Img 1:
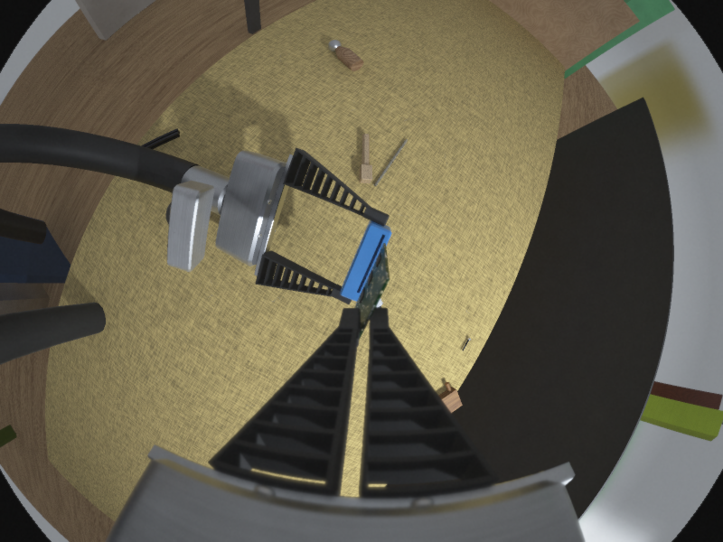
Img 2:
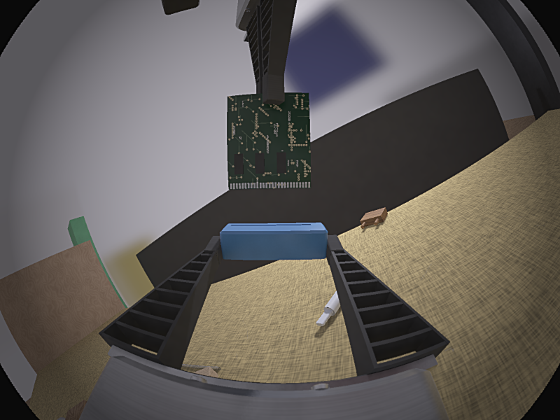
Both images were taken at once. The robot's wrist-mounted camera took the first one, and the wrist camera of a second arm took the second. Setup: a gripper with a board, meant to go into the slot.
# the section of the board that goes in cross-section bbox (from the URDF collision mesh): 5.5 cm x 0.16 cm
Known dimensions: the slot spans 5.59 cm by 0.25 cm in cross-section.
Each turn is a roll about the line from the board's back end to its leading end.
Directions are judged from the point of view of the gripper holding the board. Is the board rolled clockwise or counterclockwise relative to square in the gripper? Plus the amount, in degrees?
Clockwise, 24 degrees
